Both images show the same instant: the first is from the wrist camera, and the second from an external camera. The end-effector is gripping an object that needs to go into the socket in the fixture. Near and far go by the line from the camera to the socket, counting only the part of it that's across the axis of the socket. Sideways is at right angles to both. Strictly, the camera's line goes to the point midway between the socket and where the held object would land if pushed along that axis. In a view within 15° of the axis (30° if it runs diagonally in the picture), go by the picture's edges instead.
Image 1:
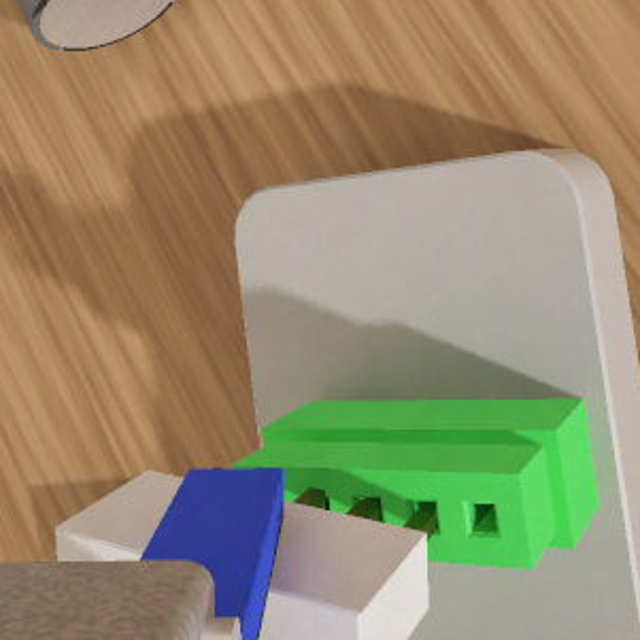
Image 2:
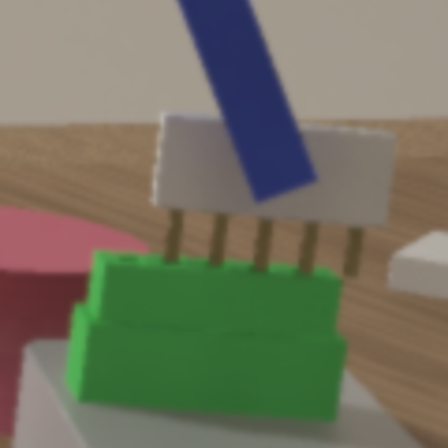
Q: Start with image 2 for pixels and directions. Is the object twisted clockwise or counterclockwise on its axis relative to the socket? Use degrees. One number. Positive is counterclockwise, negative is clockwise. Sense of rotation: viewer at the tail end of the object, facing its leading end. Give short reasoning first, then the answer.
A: Across its leading end, its midline runs from [164, 259] to [357, 277]
Matched to the socket, that would run from [166, 261] to [354, 275]
So it's rolled about 9° clockwise
So: -9

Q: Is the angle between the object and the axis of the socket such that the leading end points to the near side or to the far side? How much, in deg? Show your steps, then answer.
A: If it were straight, the object would be seen about 78° from end-on
It's seen about 82° from end-on
Its tail end leans 82 - 78 = 4° to the far side, so its leading end points to the near side
So: 4 degrees to the near side
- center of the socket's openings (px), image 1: [368, 512]
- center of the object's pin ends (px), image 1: [317, 497]
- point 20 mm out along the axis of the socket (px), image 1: [286, 582]
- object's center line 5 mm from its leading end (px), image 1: [298, 514]
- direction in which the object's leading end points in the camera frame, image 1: [0.45, -0.07, 0.89]
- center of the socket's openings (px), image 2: [217, 265]
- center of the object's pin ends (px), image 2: [260, 268]
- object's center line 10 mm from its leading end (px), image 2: [267, 214]
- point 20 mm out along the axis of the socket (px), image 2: [232, 158]
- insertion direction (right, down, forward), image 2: [-0.07, 0.96, 0.27]
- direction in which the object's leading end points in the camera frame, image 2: [-0.07, 0.98, 0.20]
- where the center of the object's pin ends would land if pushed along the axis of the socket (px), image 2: [260, 270]
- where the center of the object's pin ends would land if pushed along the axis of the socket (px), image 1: [319, 496]

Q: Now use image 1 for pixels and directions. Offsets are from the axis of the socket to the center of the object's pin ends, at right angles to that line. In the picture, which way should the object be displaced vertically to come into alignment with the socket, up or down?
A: Down

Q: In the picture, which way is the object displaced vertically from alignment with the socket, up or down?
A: Up
